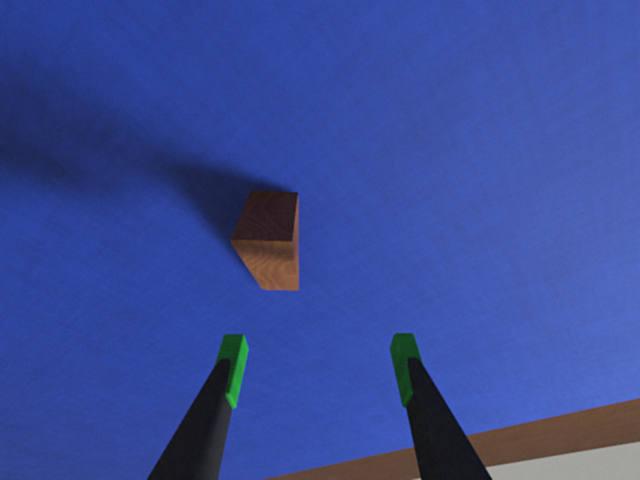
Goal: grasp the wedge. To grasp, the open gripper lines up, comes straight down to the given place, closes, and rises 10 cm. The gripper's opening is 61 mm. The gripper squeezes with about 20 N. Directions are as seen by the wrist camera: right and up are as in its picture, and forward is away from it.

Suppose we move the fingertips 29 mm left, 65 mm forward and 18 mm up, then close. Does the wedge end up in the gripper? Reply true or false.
true

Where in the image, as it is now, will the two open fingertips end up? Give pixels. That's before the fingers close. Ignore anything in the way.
(229, 278) and (321, 277)

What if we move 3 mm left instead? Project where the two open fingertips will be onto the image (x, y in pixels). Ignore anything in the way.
(240, 341) and (385, 341)

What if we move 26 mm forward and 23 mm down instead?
(260, 367) and (377, 367)

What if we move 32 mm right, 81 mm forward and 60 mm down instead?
(321, 382) and (406, 382)

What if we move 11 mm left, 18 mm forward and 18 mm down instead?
(234, 363) and (358, 363)
